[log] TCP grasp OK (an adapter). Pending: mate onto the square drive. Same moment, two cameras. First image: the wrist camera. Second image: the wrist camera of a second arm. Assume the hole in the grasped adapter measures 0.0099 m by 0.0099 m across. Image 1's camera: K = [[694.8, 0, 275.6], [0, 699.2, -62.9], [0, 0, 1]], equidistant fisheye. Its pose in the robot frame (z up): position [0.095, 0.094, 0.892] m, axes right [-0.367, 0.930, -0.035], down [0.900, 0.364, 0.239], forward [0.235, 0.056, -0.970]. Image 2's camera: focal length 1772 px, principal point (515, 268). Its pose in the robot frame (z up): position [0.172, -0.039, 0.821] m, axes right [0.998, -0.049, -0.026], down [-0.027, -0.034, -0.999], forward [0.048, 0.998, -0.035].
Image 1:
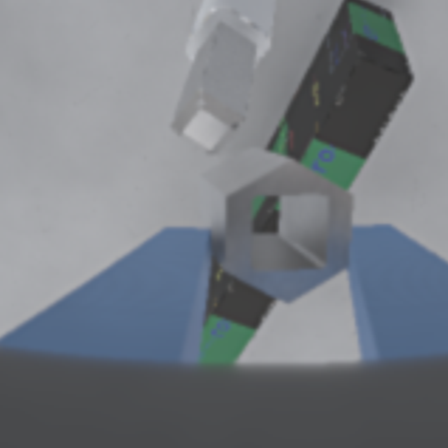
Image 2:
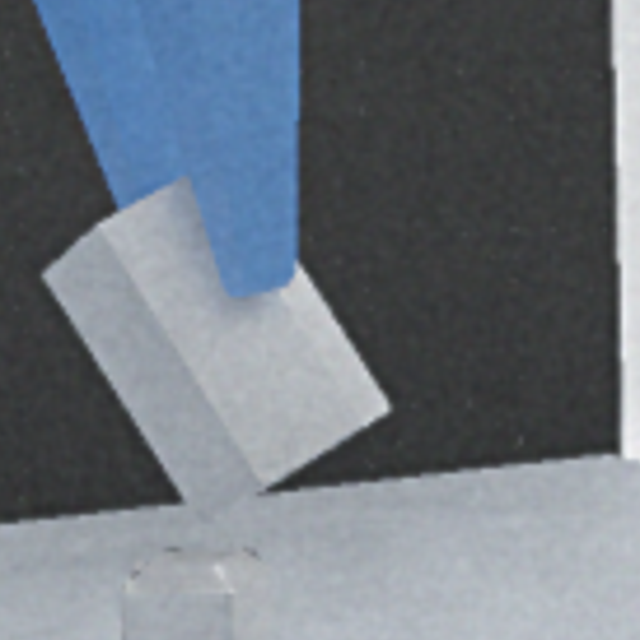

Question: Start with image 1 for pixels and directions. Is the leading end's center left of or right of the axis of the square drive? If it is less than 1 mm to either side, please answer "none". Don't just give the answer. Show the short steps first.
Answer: Leading end at (250, 204), square drive at (205, 129)
Gap along the axis ≈ 5.2 mm
Pushed straight on, it lands at (252, 186)
Its miss has a component of 56.0 px right
Scale that way ≈ 6.09 px/mm
Offset = 56.0 / 6.09 = 9.2 mm
=> Right
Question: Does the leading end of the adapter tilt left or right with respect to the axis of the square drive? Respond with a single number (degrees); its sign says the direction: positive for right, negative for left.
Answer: -10
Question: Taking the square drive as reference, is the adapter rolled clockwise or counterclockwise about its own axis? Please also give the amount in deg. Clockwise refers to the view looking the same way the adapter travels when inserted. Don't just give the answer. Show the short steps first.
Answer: Across its leading end, its midline runs from (248, 258) to (251, 150)
Matched to the square drive, that would run from (220, 250) to (279, 158)
So it's rolled about 31° counterclockwise
=> 31° counterclockwise
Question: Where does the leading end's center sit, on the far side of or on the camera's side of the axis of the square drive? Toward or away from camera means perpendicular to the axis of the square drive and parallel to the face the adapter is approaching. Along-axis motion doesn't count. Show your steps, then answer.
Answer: Image 1: leading end at (250, 204), square drive at (205, 129)
Image 2: leading end at (299, 467), square drive at (196, 555)
Let g be the gap along the axis, d the offset away from image 1's camera, and s the offset to the right in image 1
s ≈ 9.2 mm
In image 1 it looks 10.1 mm out along the axis: 0.51 g + 0.86 d - 0.07 s = 10.1
In image 2 it looks 6.9 mm out along the axis: 0.98 g + 0.01 d + 0.19 s = 6.9
Solving: g = 5.2 mm, d = 9.4 mm
=> Far side
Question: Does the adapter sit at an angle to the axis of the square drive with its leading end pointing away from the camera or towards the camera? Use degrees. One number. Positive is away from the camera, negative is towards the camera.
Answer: 30
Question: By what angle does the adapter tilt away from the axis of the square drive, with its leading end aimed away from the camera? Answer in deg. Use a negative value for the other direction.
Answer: 30
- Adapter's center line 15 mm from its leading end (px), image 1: (271, 220)
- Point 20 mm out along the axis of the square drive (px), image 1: (187, 200)
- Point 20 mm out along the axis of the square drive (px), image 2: (188, 305)
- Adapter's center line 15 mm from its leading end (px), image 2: (205, 320)
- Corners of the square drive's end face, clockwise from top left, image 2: (130, 564), (169, 545), (259, 546), (225, 566)
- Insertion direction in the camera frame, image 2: [0.03, 1.00, 0.03]
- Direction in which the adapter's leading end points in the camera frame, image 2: [0.54, 0.84, -0.03]
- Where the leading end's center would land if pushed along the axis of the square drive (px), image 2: (301, 527)
